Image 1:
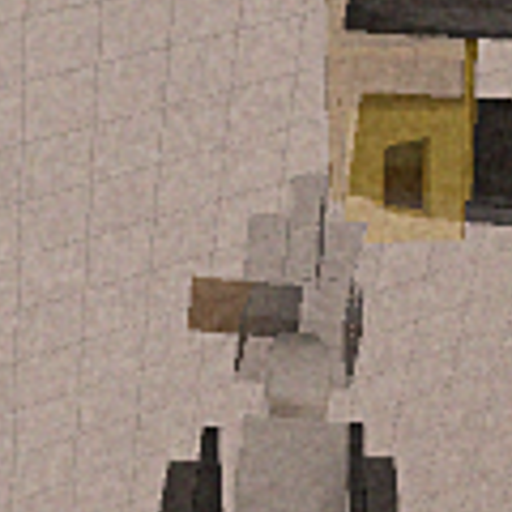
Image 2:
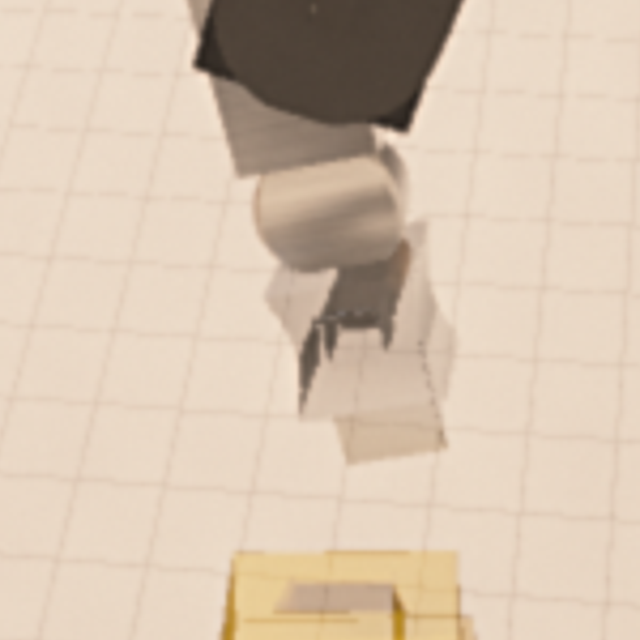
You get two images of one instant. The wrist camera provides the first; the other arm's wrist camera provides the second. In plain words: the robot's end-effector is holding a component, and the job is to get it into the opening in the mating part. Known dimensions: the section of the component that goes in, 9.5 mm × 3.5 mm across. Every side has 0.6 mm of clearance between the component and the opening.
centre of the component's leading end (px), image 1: [307, 196]
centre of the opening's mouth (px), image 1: [404, 178]
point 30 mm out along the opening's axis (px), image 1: [415, 378]
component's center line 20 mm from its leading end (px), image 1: [296, 359]
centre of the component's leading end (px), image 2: [399, 448]
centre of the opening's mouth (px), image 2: [343, 593]
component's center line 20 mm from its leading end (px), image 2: [346, 250]
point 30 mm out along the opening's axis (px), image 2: [333, 286]
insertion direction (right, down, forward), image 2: [0.01, 0.91, 0.42]
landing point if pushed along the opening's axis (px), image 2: [400, 525]
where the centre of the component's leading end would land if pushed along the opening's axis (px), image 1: [307, 145]
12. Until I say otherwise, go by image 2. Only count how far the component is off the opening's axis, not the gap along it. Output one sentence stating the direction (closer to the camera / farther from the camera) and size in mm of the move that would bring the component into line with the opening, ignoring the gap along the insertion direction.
Move it 10.6 mm closer to the camera.
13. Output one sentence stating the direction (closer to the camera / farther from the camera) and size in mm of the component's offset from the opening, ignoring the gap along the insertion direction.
The component is 10.6 mm farther from the camera.
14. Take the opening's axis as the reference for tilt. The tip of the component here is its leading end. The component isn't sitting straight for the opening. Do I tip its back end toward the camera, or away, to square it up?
Toward
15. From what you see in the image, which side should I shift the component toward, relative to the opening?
The left
